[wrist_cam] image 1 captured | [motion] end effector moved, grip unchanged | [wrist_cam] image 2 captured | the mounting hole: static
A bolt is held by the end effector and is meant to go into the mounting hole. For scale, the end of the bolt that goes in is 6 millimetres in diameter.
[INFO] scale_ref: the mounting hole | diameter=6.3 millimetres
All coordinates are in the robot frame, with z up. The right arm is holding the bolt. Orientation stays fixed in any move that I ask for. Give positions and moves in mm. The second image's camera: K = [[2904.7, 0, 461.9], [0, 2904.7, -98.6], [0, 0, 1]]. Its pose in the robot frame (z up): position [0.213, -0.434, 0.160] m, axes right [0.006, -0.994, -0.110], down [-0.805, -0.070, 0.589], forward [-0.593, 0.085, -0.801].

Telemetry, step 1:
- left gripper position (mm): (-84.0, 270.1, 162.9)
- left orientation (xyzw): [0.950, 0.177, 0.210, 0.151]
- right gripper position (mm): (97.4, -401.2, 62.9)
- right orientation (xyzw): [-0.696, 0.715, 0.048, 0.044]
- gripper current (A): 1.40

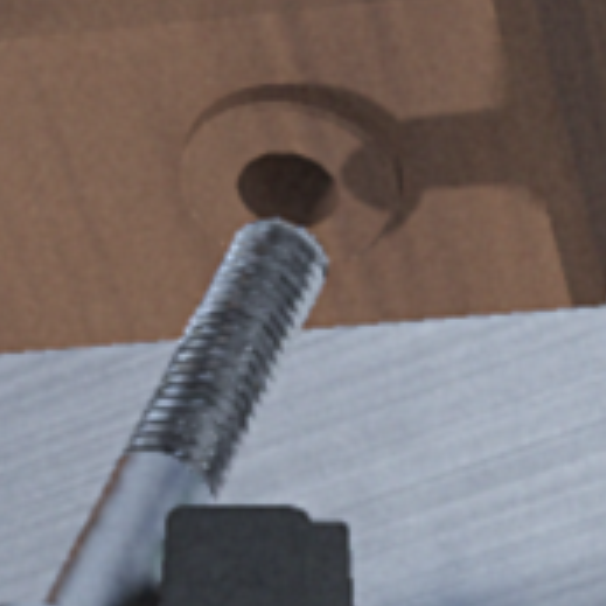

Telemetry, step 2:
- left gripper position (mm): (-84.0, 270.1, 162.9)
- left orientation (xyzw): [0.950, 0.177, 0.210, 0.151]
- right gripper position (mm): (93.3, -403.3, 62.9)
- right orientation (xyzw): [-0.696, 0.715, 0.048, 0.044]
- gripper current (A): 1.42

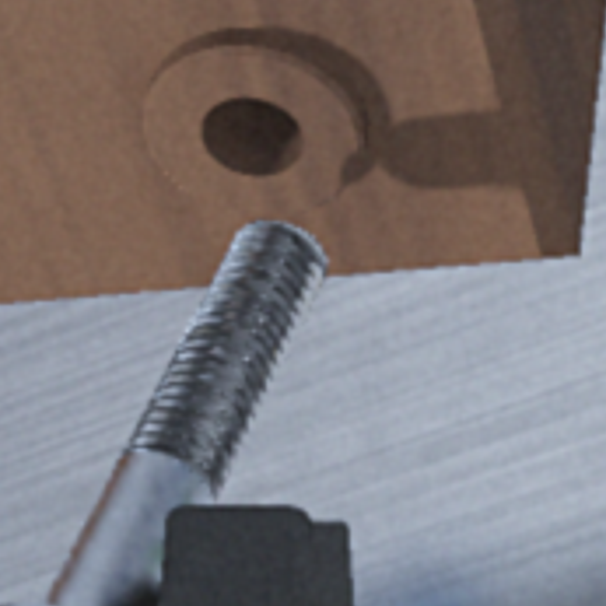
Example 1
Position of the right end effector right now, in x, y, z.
(93.3, -403.3, 62.9)
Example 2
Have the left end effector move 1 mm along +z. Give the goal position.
(-84.0, 270.1, 163.9)
